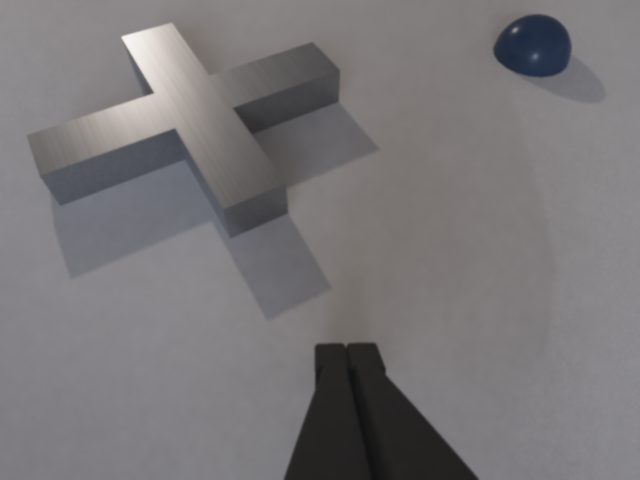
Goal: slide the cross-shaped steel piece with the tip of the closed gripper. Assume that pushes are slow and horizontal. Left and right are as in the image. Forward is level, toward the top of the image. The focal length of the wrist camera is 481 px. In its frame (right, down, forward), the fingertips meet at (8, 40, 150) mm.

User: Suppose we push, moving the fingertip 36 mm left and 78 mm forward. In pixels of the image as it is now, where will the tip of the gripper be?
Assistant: (250, 181)

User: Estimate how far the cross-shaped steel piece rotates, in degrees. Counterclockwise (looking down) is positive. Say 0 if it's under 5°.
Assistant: 0
